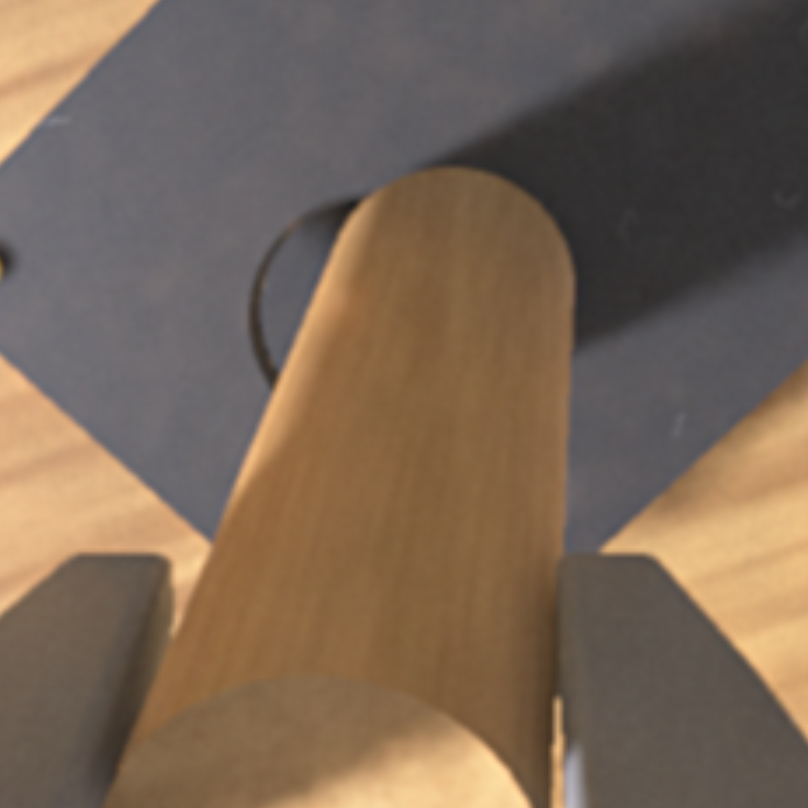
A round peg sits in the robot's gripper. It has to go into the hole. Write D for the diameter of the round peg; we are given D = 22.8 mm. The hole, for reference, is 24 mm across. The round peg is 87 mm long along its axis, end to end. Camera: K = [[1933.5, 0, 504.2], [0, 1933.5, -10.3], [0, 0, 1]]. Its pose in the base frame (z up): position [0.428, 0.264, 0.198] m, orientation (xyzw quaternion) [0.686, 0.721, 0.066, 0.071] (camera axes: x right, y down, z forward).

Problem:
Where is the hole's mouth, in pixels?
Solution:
(384, 320)
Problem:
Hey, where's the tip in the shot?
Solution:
(451, 285)
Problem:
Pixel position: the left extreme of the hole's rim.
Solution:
(258, 301)
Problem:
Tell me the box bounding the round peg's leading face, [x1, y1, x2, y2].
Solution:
[331, 168, 572, 398]
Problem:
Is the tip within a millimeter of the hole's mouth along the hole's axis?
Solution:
Yes
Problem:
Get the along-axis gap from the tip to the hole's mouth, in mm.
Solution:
1 mm
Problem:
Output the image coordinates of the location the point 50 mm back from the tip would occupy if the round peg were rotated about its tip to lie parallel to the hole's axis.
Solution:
(423, 535)
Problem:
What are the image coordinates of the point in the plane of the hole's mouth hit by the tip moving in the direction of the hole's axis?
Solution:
(452, 282)
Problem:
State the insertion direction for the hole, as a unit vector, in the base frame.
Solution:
[0.00, 0.00, -1.00]
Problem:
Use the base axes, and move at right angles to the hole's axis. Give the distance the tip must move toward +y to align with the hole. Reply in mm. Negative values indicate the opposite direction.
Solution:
-6
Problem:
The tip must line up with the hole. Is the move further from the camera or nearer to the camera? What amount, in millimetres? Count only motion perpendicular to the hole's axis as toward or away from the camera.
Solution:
Further, 5 mm
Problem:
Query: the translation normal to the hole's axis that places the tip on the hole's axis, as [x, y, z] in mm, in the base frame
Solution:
[4.1, -6.2, 0.0]
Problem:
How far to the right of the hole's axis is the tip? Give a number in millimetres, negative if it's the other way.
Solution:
6
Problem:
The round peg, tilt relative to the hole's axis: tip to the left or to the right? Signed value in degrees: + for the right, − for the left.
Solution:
2
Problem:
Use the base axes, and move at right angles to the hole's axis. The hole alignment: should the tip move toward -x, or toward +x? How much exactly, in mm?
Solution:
+x, 4 mm
